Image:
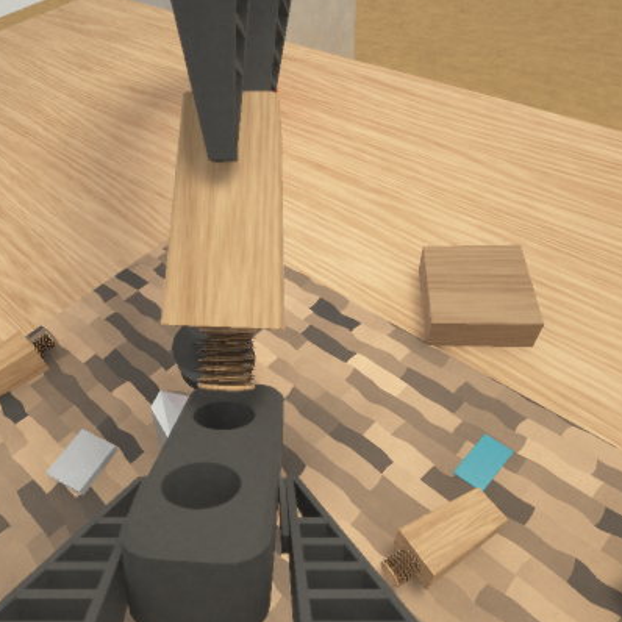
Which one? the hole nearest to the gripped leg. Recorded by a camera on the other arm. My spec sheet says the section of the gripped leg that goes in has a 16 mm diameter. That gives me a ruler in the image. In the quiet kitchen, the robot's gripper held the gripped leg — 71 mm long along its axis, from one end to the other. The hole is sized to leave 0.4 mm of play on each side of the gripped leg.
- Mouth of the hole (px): (224, 414)
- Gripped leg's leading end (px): (226, 387)
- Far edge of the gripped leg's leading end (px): (225, 384)
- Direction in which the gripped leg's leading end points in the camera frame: [-0.04, 1.00, 0.08]
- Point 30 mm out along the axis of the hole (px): (222, 306)
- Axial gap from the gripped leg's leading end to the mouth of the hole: 7 mm
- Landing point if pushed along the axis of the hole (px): (226, 411)
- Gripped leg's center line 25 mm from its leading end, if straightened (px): (224, 296)

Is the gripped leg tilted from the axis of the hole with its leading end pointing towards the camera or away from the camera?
Towards

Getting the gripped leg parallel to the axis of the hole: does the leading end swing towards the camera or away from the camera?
Away

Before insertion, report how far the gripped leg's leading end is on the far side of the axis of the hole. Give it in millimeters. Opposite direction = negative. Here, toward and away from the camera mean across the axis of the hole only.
+2

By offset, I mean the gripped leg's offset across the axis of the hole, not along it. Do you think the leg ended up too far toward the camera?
No

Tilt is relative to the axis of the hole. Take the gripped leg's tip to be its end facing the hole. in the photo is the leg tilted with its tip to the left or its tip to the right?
left

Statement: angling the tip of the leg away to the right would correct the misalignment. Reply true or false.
true
